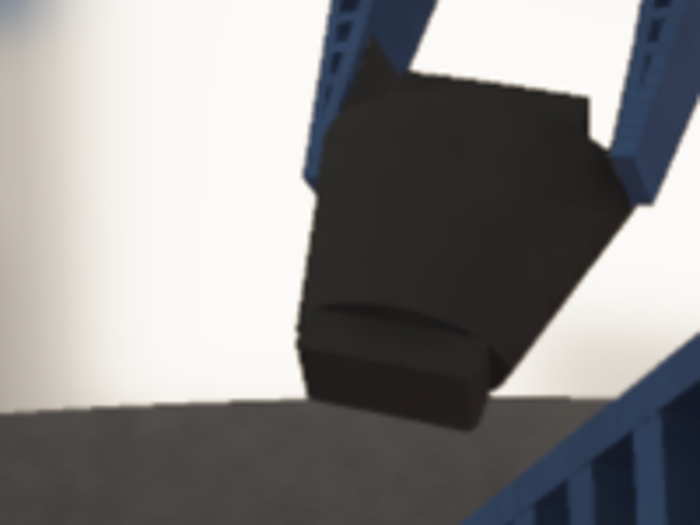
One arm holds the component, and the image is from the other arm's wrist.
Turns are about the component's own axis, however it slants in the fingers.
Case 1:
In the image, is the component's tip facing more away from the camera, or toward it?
toward

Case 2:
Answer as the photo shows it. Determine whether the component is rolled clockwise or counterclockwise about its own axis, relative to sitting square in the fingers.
clockwise
